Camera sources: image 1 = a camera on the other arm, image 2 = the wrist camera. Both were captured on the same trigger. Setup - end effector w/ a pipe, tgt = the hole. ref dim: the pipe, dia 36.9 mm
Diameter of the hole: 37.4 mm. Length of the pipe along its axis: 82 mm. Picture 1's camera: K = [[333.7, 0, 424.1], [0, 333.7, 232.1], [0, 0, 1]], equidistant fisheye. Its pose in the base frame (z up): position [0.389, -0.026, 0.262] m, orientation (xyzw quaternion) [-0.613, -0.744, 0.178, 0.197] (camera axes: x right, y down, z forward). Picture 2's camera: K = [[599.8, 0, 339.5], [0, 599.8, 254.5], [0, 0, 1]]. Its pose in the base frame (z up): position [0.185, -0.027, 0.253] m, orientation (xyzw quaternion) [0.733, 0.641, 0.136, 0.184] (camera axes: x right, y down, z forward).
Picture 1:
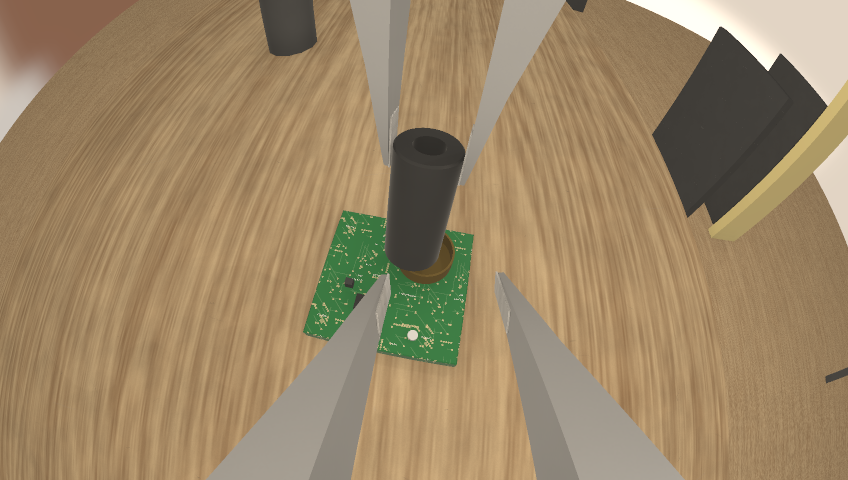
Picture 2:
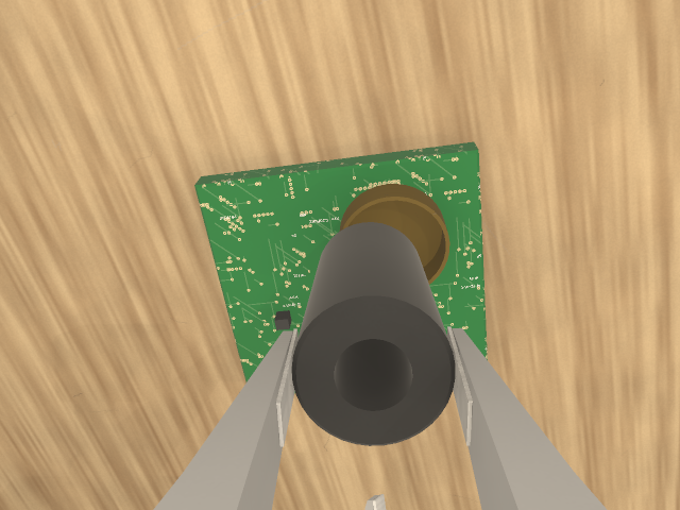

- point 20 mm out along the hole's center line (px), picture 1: (428, 235)
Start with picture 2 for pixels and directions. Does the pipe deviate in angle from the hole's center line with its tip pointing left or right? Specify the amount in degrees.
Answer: 1° left
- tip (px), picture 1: (412, 248)
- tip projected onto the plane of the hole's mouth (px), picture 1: (411, 253)
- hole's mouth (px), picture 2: (393, 248)
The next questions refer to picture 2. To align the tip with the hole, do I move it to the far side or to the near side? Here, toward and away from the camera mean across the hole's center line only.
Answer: near side
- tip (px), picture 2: (369, 272)
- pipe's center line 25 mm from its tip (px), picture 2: (370, 295)
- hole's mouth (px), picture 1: (426, 250)
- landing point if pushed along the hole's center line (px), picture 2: (369, 263)
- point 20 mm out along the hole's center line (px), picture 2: (396, 274)
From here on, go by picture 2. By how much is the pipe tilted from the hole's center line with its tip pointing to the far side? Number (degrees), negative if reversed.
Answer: 12
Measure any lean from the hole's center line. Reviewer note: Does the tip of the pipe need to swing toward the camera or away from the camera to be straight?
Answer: The tip needs to swing 12° toward the camera.
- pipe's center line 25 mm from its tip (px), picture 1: (416, 223)
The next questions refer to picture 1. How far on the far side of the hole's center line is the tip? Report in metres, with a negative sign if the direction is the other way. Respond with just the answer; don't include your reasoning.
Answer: -0.0042
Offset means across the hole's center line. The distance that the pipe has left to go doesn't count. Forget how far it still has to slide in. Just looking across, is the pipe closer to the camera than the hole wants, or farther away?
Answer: closer
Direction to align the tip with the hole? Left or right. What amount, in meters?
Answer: 0.0097 m right
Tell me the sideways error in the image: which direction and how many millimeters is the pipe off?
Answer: Left, 9.7 mm
